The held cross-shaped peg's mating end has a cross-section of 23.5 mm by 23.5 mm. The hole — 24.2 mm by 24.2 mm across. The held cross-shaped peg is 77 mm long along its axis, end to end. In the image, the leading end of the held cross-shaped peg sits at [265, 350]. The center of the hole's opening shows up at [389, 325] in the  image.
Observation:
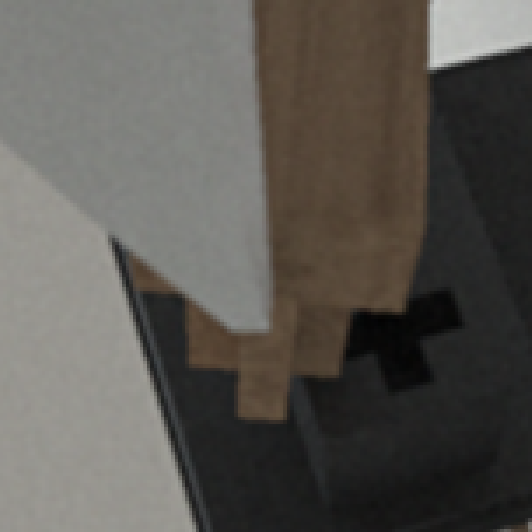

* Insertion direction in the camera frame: [-0.08, 0.38, 0.92]
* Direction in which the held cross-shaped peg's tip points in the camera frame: [-0.18, 0.33, 0.93]
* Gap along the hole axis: 3 mm
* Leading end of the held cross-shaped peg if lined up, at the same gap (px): [390, 316]
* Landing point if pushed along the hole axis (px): [267, 359]
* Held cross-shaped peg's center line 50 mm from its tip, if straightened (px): [240, 179]
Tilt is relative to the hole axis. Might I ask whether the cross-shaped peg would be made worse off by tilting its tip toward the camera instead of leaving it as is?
No
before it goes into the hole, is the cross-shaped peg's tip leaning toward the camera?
no
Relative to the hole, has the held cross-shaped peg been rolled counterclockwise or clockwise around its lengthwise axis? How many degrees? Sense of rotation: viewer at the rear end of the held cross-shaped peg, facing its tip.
Clockwise, 20°
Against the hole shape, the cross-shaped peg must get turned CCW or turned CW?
CCW
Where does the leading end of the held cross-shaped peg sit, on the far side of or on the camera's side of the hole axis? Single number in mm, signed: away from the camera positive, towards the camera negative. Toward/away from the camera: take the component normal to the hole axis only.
-5
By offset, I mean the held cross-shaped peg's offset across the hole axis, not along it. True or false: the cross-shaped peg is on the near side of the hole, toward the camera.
True
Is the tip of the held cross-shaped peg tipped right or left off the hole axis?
Left
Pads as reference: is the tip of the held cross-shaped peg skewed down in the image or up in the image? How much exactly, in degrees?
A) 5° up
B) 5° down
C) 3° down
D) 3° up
A
